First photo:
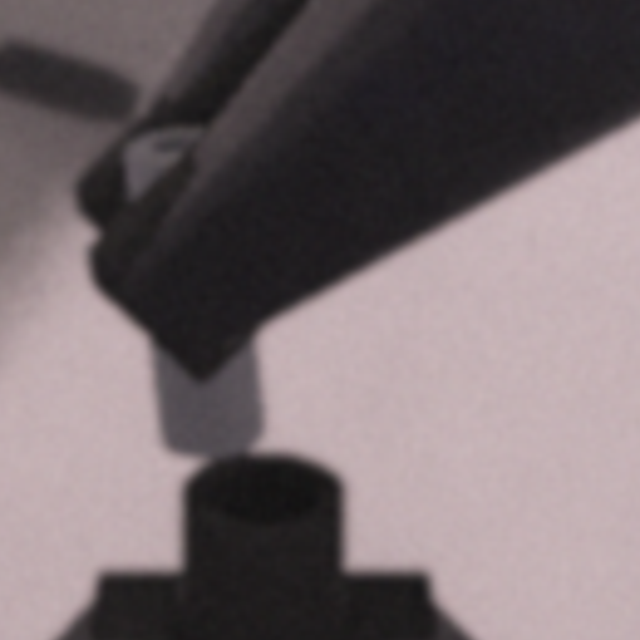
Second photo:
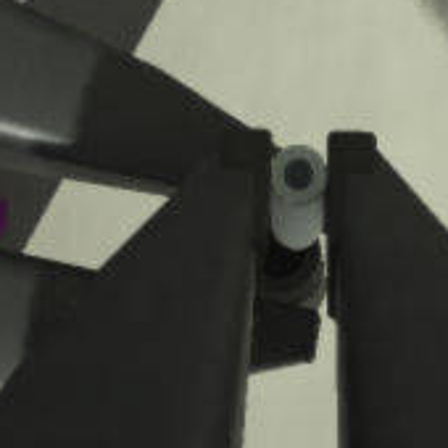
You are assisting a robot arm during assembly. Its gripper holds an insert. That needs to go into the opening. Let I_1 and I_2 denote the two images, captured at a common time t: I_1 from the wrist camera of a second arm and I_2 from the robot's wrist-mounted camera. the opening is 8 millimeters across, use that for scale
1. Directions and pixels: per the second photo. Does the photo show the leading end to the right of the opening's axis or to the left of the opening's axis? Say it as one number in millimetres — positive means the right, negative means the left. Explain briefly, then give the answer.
Leading end at (297, 220), opening at (280, 247)
Gap along the axis ≈ 3.5 mm
Pushed straight in, it lands at (298, 224)
Its miss has a component of 17.2 px to the right
Scale that way ≈ 6.59 px/mm
Offset = 17.2 / 6.59 = 2.6 mm
Answer: 2.6

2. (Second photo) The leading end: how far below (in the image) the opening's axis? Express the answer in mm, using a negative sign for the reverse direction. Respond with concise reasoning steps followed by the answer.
Leading end at (297, 220), opening at (280, 247)
Gap along the axis ≈ 3.5 mm
Pushed straight in, it lands at (298, 224)
Its miss has a component of 23.2 px toward the top of the picture
Scale that way ≈ 7.25 px/mm
Offset = 23.2 / 7.25 = 3.2 mm
Answer: -3.2

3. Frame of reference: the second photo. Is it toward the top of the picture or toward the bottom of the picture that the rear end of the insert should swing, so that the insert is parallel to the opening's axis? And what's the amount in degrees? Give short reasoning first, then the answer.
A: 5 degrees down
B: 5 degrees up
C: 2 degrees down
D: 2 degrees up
Leading end at (297, 220)
20 mm back along its center line: (298, 178)
If it were straight, that would be at (290, 192)
The difference has a component of 14.3 px toward the top of the picture
At about 8.05 px/mm, that's 14.3 / 8.05 = 1.8 mm
Its rear end leans asin(1.8 / 20) = 5° that way, so its leading end points toward the bottom of the picture
Answer: A

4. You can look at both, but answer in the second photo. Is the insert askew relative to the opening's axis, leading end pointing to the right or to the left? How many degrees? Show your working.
Leading end at (297, 220)
20 mm back along its center line: (298, 178)
If it were straight, that would be at (290, 192)
The difference has a component of 8.1 px to the right
At about 7.53 px/mm, that's 8.1 / 7.53 = 1.1 mm
Its rear end leans asin(1.1 / 20) = 3° that way, so its leading end points to the left
Answer: left, 3 degrees
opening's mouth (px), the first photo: (263, 491)
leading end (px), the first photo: (213, 433)
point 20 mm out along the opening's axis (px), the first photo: (263, 230)
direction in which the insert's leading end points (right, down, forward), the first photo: [0.10, 0.97, 0.21]
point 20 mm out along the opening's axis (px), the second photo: (271, 224)
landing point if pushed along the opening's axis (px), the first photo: (213, 477)

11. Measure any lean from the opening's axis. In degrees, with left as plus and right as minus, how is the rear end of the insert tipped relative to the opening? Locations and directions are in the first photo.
+6°

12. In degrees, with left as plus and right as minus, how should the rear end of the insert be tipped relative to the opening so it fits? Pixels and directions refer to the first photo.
-6°
